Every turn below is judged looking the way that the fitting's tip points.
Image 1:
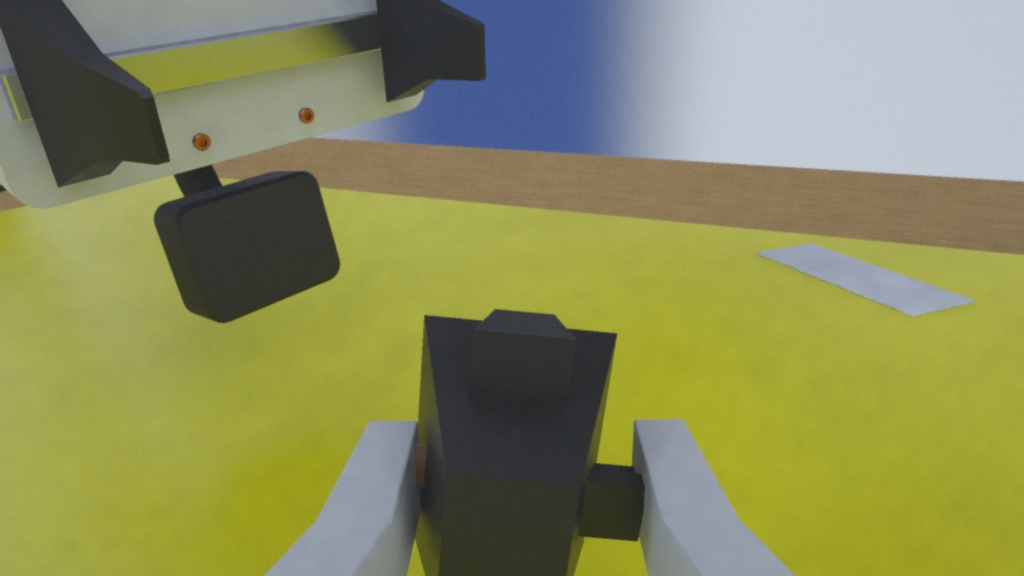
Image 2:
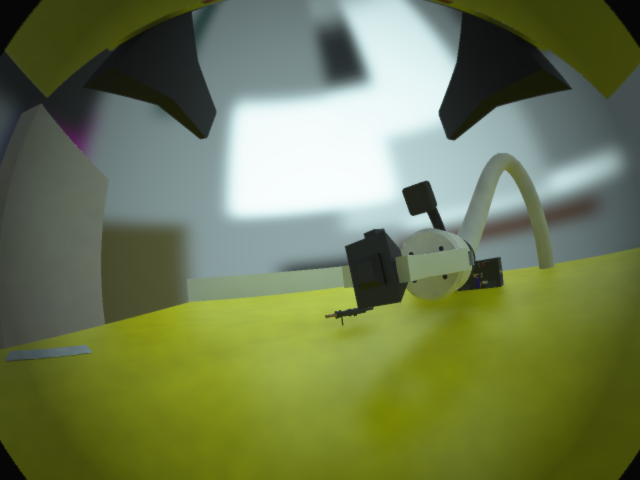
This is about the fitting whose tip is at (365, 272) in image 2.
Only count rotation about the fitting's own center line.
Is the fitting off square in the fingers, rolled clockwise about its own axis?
yes
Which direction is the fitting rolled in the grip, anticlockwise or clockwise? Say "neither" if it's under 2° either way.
clockwise
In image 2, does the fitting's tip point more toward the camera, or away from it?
toward
